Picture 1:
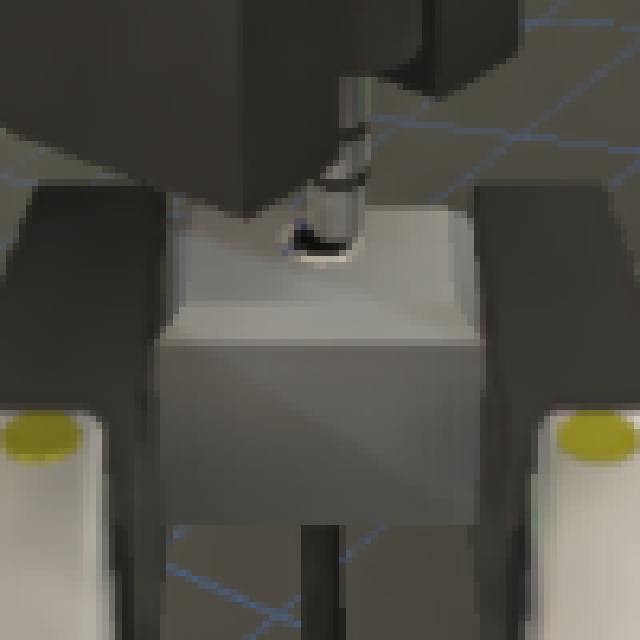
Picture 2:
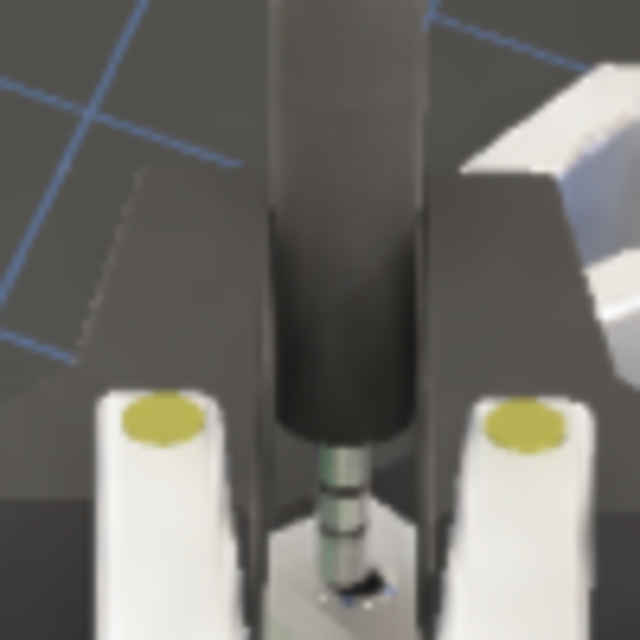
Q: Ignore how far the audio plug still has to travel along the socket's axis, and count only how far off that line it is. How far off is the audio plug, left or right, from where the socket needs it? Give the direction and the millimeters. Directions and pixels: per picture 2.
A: 1 mm left
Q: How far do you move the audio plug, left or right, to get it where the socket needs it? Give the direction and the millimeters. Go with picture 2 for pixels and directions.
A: 1 mm right
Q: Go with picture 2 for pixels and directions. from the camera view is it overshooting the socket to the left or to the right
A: to the left
